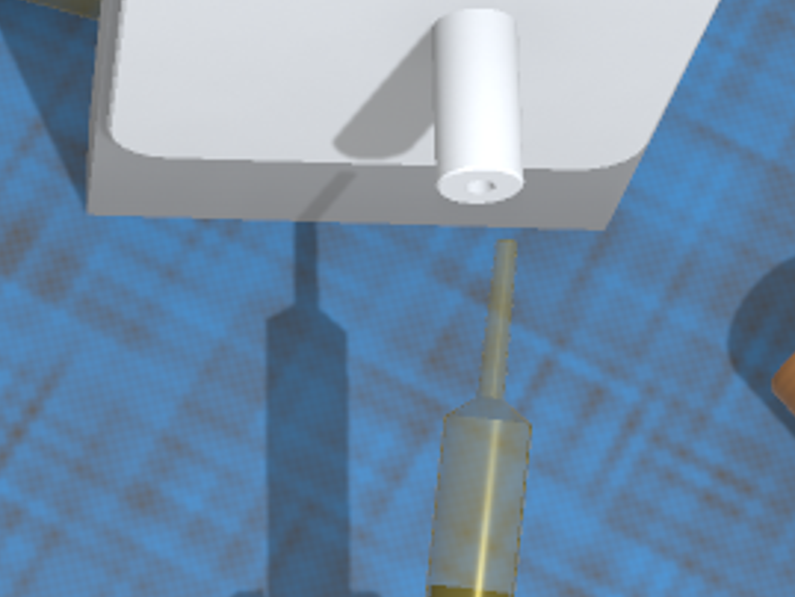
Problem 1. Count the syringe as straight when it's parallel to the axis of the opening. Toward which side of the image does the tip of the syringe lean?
Right

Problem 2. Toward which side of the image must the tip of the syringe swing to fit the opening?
Left

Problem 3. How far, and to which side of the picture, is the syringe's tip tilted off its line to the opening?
8° to the right

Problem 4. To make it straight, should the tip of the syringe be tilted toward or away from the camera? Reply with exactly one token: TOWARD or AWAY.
AWAY

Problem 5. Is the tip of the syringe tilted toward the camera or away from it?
toward

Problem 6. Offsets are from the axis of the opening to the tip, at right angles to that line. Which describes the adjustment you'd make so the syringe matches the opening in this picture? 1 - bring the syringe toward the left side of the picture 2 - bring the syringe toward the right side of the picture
1
